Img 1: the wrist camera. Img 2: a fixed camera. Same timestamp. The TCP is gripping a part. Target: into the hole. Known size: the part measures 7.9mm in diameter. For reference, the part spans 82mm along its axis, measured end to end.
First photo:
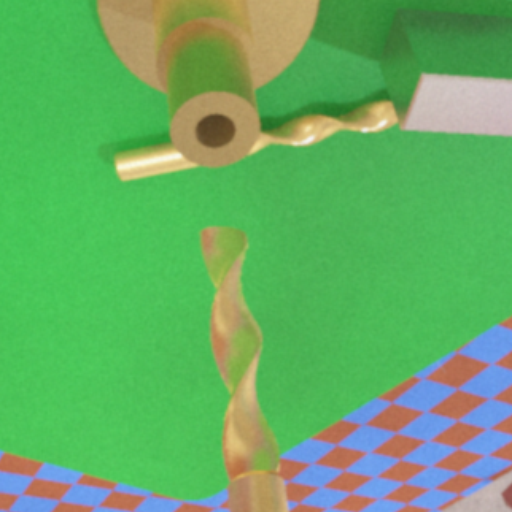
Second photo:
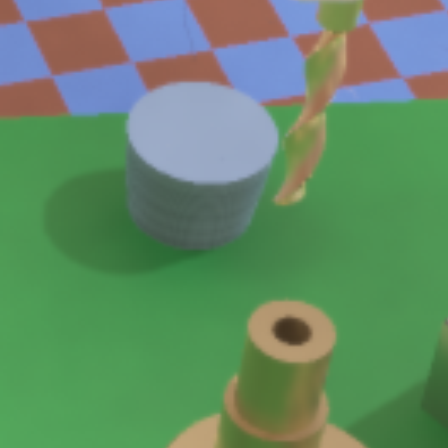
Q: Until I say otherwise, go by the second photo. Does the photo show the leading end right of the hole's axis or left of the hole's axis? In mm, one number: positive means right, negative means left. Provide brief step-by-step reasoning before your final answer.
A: Leading end at (290, 196), hole at (292, 331)
Gap along the axis ≈ 34.6 mm
Pushed straight in, it lands at (264, 319)
Its miss has a component of 29.4 px left
Scale that way ≈ 4.92 px/mm
Offset = 29.4 / 4.92 = 6.0 mm
Final answer: -6.0
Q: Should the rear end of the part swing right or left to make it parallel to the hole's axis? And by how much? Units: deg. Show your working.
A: Leading end at (290, 196)
30 mm back along its center line: (319, 83)
If it were straight, that would be at (314, 81)
The difference has a component of 5.9 px right
At about 5.3 px/mm, that's 5.9 / 5.3 = 1.1 mm
Its rear end leans asin(1.1 / 30) = 2° that way, so its leading end points left
Final answer: left, 2 degrees
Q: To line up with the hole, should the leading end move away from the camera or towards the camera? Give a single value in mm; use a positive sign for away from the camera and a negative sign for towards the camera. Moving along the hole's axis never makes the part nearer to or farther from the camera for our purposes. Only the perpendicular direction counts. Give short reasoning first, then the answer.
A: The second photo: leading end at (290, 196), hole at (292, 331)
The first photo: leading end at (223, 234), hole at (215, 131)
Let g be the gap along the axis, d the offset away from the second photo's camera, and s the offset to the right in the second photo
s ≈ -6.0 mm
In the second photo it looks 25.9 mm out along the axis: 0.71 g + 0.7 d = 25.9
In the first photo it looks 16.3 mm out along the axis: 0.61 g - 0.33 d + 0.72 s = 16.3
Solving: g = 34.8 mm, d = 1.8 mm
Final answer: -1.8
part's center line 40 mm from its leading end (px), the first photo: (250, 446)
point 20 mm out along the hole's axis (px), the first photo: (224, 200)
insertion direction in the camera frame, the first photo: [-0.09, -0.83, 0.55]
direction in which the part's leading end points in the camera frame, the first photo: [-0.10, -0.85, 0.52]
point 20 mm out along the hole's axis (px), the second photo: (307, 261)
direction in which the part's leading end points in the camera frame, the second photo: [-0.04, 0.66, 0.75]
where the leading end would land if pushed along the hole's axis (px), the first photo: (207, 105)
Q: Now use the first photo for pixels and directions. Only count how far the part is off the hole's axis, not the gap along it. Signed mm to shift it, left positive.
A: -0.9 mm
